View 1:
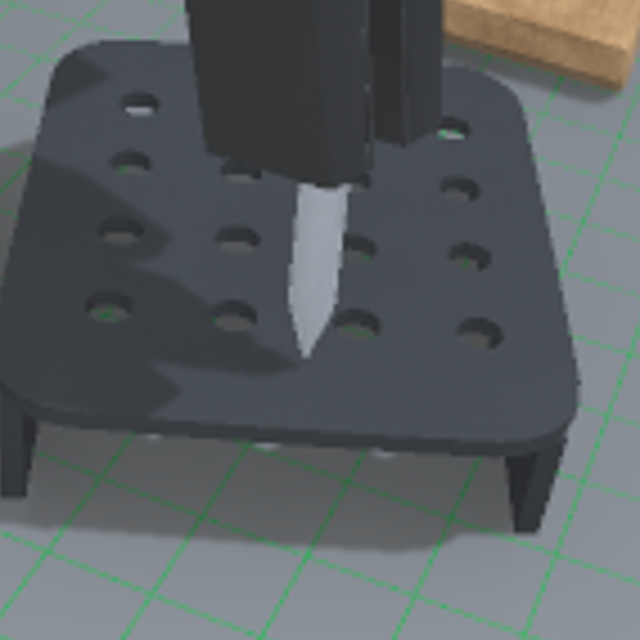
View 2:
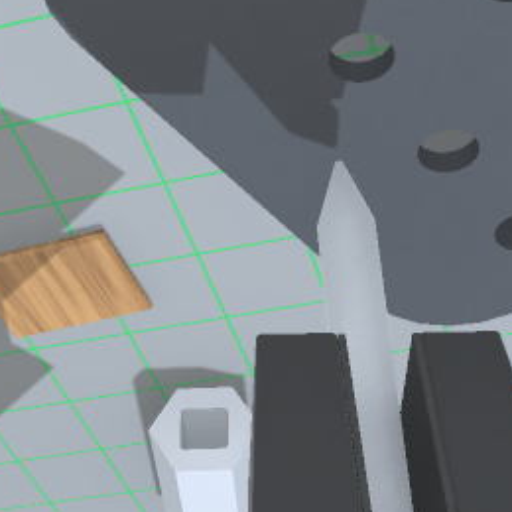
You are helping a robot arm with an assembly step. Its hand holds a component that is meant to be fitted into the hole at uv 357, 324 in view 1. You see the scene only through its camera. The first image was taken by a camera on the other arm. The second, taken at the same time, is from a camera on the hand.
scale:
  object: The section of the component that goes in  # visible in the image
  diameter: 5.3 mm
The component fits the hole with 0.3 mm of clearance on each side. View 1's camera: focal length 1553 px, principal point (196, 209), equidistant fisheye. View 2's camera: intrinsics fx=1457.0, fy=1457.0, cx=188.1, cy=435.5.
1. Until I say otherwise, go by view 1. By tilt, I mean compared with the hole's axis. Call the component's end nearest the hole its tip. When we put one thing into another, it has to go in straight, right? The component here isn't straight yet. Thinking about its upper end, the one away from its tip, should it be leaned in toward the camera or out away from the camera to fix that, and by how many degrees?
In toward the camera, 4 degrees.
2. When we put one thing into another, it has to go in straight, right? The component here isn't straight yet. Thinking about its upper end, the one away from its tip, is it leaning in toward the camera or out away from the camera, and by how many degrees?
Out away from the camera, 4 degrees.
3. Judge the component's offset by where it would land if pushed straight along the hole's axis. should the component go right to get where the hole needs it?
yes
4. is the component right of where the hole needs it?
no
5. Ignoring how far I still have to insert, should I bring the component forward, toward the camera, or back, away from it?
I should bring it back.
